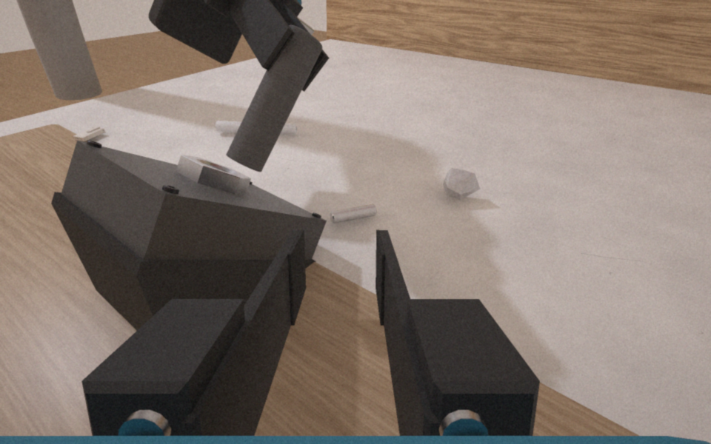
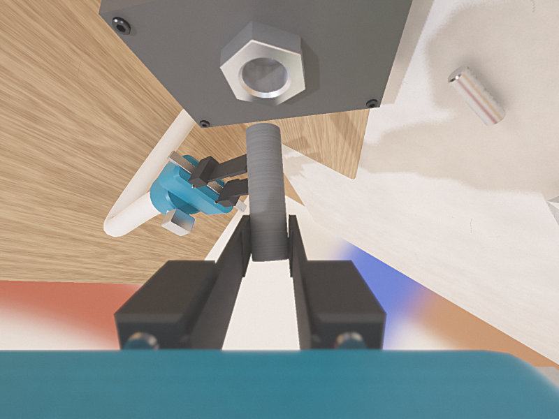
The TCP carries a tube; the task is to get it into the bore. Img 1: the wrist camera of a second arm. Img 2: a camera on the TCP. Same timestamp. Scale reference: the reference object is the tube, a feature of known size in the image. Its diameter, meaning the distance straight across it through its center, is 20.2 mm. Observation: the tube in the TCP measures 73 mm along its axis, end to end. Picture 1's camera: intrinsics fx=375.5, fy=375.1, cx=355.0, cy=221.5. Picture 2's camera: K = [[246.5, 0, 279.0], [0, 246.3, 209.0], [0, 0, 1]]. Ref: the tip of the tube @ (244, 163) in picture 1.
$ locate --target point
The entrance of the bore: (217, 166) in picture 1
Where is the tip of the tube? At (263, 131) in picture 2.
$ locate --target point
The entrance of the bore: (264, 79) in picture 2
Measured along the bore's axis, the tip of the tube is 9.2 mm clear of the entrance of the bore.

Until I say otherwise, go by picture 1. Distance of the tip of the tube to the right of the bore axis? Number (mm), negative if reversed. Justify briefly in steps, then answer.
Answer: Tip at (244, 163), bore at (217, 166)
Gap along the axis ≈ 9.2 mm
Pushed straight in, it lands at (238, 179)
Its miss has a component of 23.3 px to the right
Scale that way ≈ 1.87 px/mm
Offset = 23.3 / 1.87 = 12.5 mm
Answer: +12.5
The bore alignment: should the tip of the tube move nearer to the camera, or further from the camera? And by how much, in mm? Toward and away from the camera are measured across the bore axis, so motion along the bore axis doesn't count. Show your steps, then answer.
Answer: Picture 1: tip at (244, 163), bore at (217, 166)
Picture 2: tip at (263, 131), bore at (264, 79)
Let g be the gap along the axis, d the offset away from picture 1's camera, and s the offset to the right in picture 1
s ≈ 12.5 mm
In picture 1 it looks 6.4 mm out along the axis: 0.99 g + 0.1 d = 6.4
In picture 2 it looks 26.6 mm out along the axis: 0.75 g - 0.6 d + 0.29 s = 26.6
Solving: g = 9.2 mm, d = -26.8 mm
Answer: Further, 26.8 mm
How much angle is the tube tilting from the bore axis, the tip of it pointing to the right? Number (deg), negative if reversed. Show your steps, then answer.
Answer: Tip at (244, 163)
50 mm back along its center line: (285, 78)
If it were straight, that would be at (275, 73)
The difference has a component of 10.5 px to the right
At about 2.01 px/mm, that's 10.5 / 2.01 = 5.2 mm
Its tail end leans asin(5.2 / 50) = 6° that way, so its tip points to the left
Answer: -6
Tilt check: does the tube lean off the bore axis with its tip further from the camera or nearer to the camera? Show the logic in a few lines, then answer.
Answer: If it were straight, the tube would be seen about 86° from end-on
It's seen about 83° from end-on
Its tail end leans 86 - 83 = 3° nearer to the camera, so its tip points further from the camera
Answer: Further
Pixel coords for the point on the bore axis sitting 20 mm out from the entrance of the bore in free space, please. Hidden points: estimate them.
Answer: (228, 135)
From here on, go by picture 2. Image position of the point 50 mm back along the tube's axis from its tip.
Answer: (268, 217)
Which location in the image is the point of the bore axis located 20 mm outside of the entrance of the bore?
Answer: (264, 117)
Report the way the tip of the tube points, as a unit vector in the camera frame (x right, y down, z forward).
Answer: [-0.07, -0.99, 0.15]
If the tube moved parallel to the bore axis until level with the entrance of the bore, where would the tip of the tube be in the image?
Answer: (263, 117)
